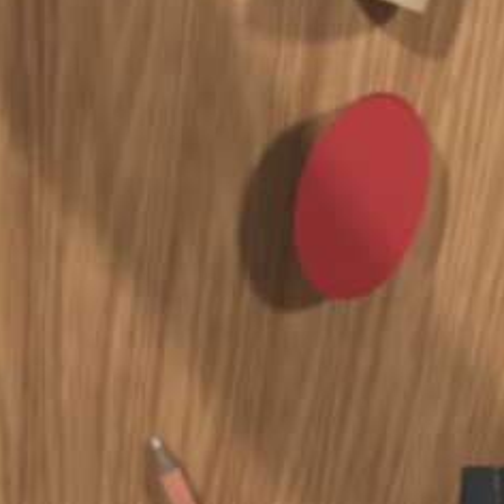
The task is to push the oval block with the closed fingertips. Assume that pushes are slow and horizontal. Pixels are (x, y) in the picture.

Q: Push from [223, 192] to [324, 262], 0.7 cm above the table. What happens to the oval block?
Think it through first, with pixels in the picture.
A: In the picture, it goes mostly right.
The center of mass is at [363, 197].
The push's line passes below the center of mass.
Pushing right, below the center of mass, turns it counterclockwise.
Answer: It slides, and turns counterclockwise by about 25° (seen from above).
